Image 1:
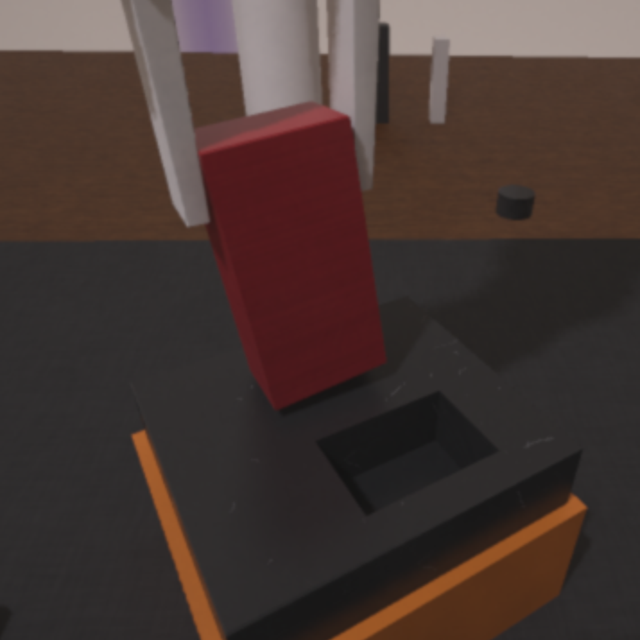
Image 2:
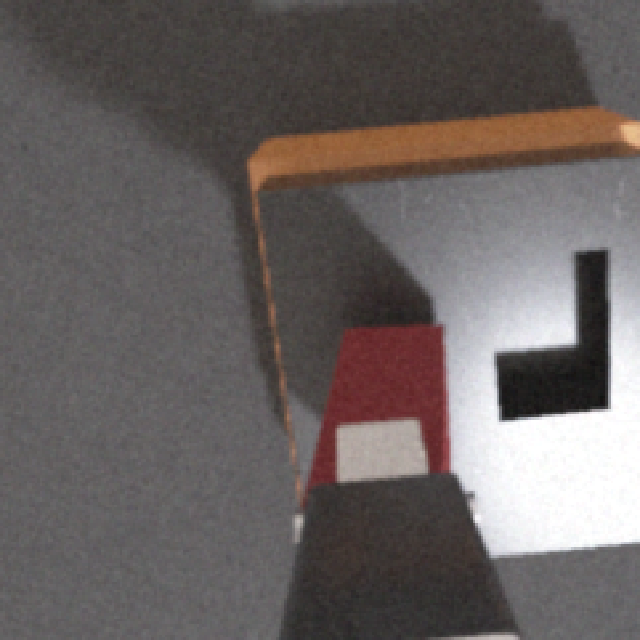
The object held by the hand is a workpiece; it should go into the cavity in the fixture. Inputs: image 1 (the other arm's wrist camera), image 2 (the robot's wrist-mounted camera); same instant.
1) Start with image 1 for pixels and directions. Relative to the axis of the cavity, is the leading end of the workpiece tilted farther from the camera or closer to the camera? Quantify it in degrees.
Closer, 2°

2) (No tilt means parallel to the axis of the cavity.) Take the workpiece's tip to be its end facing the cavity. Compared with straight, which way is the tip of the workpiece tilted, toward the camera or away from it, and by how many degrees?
Toward the camera, 2°

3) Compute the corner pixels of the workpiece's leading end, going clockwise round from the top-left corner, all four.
(252, 371), (352, 331), (384, 363), (277, 410)

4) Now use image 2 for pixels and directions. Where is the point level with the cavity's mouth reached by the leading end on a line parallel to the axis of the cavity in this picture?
(399, 387)

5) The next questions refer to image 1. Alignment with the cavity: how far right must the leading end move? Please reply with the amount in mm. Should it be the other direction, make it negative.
26.9

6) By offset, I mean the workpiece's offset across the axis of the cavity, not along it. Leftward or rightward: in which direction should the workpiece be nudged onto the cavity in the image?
Rightward

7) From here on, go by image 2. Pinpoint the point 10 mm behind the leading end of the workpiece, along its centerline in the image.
(398, 413)

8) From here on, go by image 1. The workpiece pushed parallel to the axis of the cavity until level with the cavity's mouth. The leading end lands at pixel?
(318, 378)

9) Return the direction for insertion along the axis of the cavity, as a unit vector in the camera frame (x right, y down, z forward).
[-0.02, 0.82, 0.57]

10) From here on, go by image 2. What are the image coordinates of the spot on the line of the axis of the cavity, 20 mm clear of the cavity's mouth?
(567, 365)

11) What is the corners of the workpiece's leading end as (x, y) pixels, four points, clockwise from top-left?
(347, 329), (442, 325), (449, 455), (361, 458)

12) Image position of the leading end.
(400, 394)

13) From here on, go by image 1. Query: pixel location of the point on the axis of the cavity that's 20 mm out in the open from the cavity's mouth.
(409, 394)

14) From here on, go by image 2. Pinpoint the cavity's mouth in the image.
(552, 338)

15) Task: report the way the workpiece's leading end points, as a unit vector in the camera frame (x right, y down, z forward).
[0.02, -0.43, 0.90]

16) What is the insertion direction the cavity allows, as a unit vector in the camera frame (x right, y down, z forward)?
[-0.06, -0.33, 0.94]

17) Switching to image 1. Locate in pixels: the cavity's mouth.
(407, 445)

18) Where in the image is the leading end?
(317, 367)

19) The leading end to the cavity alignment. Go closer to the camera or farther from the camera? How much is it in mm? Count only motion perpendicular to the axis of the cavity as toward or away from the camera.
Closer, 31.3 mm

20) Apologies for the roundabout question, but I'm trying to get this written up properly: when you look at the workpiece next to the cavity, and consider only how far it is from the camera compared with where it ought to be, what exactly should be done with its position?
Move it closer to the camera
